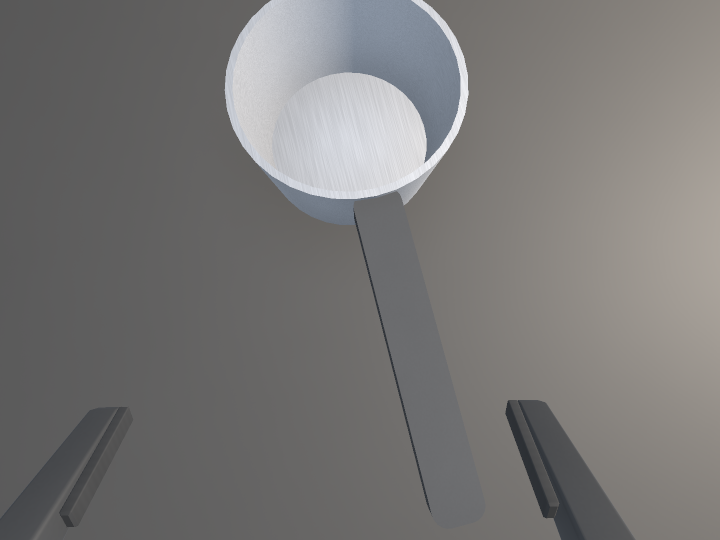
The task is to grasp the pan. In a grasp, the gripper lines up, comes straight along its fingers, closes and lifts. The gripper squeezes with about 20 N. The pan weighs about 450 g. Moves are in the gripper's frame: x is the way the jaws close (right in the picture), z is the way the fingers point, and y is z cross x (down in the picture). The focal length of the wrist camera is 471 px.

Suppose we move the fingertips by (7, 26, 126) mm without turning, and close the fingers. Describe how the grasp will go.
It swings in the fingers, since they grip too far from its center of mass.

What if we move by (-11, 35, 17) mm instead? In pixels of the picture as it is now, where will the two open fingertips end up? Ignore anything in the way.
(146, 450) and (441, 445)

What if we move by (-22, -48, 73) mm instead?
(117, 145) and (399, 141)

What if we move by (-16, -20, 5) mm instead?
(51, 338) and (446, 332)

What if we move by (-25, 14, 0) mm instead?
(50, 451) and (404, 445)

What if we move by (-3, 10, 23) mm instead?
(161, 379) and (470, 374)

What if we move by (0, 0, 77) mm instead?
(211, 263) and (450, 259)

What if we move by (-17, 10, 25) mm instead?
(117, 374) and (423, 369)
